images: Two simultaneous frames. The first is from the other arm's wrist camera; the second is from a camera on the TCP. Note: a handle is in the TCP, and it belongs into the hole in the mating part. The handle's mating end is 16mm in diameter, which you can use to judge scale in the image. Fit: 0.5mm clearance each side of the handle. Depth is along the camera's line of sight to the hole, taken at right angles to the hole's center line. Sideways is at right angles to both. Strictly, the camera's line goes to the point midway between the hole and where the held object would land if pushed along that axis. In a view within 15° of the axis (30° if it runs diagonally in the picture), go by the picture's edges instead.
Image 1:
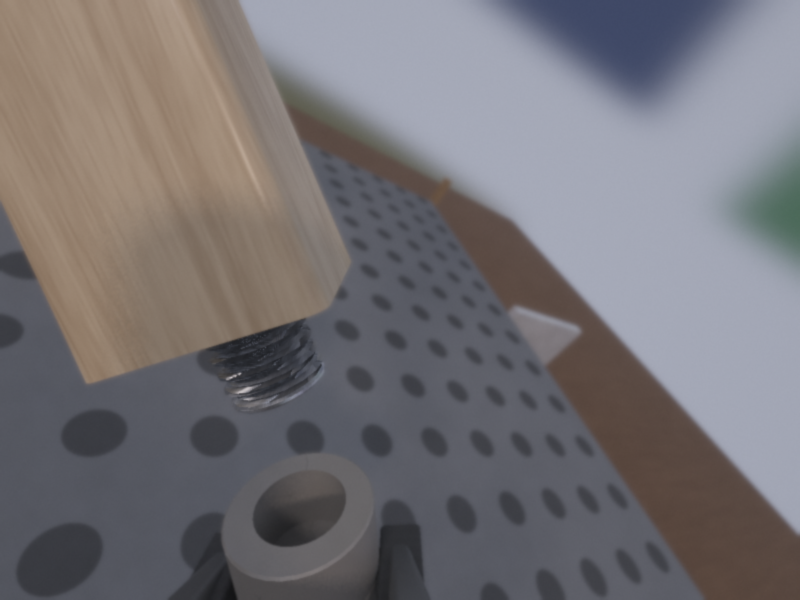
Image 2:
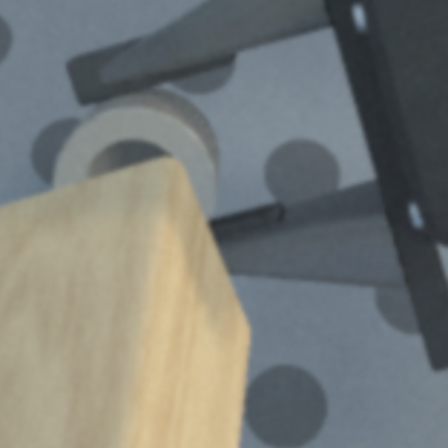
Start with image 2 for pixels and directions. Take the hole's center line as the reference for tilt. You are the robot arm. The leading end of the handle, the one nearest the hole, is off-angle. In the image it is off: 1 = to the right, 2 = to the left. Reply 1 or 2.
2
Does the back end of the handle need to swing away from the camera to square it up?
No
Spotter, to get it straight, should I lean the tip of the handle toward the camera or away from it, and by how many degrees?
Away from the camera, 14°
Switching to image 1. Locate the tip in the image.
[281, 386]
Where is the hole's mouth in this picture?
[300, 504]
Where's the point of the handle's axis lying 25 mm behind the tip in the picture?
[216, 239]
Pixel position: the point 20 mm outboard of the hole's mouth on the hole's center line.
[284, 415]
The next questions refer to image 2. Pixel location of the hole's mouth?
[134, 188]
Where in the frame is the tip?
[117, 229]
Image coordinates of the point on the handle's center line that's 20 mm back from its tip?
[103, 309]
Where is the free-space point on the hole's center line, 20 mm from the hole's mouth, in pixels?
[121, 220]
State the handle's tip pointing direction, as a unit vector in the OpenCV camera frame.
[-0.05, -0.46, 0.89]
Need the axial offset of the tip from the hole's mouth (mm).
26 mm
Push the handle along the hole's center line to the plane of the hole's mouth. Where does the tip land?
[134, 186]
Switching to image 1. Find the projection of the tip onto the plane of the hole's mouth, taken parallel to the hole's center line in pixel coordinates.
[302, 504]
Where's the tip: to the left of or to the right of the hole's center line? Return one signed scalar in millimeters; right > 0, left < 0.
0
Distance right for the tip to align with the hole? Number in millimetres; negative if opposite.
0
